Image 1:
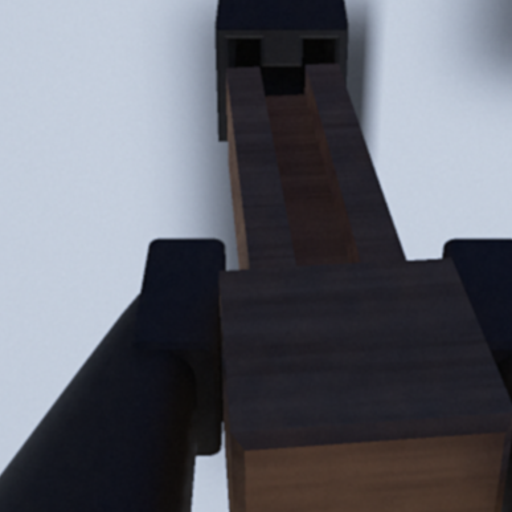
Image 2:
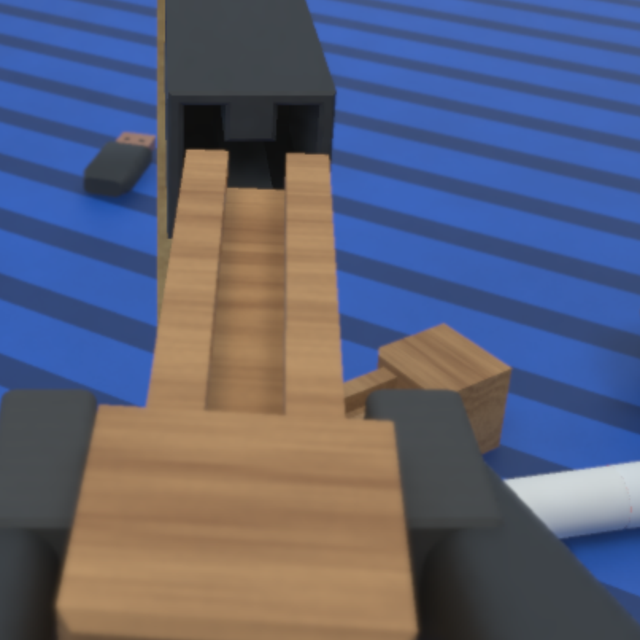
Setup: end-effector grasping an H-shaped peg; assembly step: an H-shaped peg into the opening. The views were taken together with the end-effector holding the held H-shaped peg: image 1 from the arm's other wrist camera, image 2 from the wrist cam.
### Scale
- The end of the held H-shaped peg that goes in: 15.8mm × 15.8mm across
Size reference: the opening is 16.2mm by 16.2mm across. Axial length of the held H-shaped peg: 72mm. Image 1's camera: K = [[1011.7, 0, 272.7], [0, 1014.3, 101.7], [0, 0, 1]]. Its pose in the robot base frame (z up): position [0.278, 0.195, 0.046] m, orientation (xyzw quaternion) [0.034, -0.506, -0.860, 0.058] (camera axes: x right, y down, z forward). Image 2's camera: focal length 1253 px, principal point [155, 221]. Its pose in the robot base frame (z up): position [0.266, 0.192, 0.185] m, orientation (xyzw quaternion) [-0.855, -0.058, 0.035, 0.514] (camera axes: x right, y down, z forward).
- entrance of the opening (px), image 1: [281, 87]
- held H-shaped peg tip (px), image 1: [282, 116]
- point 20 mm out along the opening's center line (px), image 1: [282, 157]
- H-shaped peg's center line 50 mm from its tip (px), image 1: [332, 351]
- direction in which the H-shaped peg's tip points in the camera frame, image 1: [-0.09, -0.46, 0.88]
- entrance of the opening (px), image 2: [249, 168]
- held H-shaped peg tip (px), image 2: [254, 214]
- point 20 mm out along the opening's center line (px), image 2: [261, 249]
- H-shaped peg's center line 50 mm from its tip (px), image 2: [240, 519]
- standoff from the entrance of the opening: 10 mm
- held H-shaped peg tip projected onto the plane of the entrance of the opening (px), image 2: [248, 175]
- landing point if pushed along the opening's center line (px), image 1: [281, 82]
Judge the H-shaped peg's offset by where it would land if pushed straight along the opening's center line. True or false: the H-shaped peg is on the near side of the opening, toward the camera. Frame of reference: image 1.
True
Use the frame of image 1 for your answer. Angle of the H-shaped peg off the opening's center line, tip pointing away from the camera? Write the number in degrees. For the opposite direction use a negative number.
2
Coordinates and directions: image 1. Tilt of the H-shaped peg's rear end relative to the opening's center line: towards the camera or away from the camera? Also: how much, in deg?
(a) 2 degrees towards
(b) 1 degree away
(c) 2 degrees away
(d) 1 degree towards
a
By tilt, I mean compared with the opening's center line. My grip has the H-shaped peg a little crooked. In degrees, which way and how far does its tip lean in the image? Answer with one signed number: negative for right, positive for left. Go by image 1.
5°
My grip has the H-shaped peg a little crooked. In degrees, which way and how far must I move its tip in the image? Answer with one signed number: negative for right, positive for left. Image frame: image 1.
-5°
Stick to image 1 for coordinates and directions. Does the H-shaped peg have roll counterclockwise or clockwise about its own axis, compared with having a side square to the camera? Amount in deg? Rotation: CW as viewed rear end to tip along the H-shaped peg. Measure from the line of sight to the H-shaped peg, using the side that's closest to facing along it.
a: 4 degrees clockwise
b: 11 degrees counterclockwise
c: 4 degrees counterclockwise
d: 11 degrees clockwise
d
